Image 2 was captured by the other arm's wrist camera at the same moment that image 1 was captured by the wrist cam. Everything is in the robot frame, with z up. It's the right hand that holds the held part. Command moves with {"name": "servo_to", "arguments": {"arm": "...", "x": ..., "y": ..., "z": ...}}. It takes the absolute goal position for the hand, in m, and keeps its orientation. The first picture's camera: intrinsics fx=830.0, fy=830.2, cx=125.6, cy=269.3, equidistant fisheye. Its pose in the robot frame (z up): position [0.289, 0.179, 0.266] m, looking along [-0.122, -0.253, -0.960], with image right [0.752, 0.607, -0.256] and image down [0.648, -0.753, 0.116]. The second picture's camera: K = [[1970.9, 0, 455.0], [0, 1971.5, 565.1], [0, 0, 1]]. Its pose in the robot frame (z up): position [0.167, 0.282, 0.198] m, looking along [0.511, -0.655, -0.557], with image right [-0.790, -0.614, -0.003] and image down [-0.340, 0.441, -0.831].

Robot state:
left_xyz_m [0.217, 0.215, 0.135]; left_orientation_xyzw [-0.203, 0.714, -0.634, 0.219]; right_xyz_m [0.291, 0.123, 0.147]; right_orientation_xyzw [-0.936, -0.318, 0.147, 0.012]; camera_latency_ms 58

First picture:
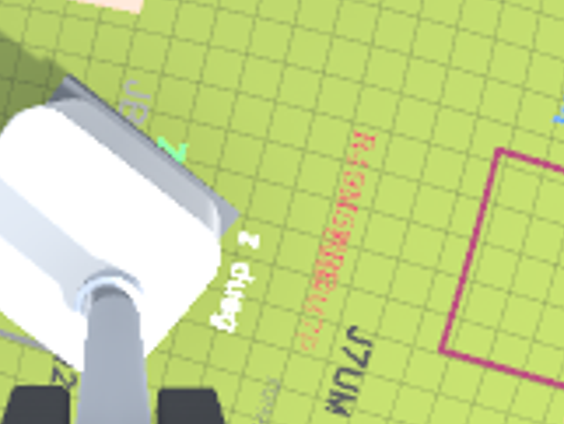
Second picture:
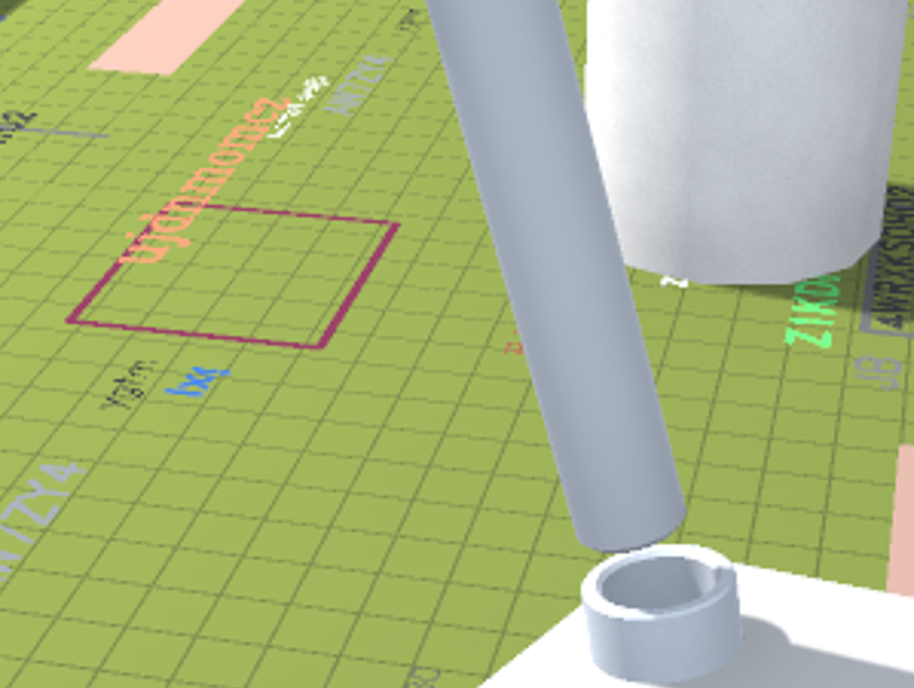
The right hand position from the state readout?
[0.291, 0.123, 0.147]
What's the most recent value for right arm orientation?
[-0.936, -0.318, 0.147, 0.012]
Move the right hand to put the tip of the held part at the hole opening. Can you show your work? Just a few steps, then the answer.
Now at [0.291, 0.123, 0.147]
Move by [-0.003, -0.001, -0.006]
x: 0.291 - 0.003 = 0.288
y: 0.123 - 0.001 = 0.122
z: 0.147 - 0.006 = 0.141
Answer: {"name": "servo_to", "arguments": {"arm": "right", "x": 0.288, "y": 0.122, "z": 0.141}}
